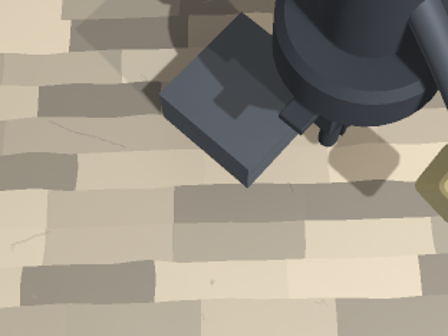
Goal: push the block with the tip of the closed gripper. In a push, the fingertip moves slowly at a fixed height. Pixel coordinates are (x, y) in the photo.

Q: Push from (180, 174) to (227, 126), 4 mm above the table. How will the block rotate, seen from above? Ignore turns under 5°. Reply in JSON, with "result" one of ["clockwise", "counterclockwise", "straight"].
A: {"result": "straight"}
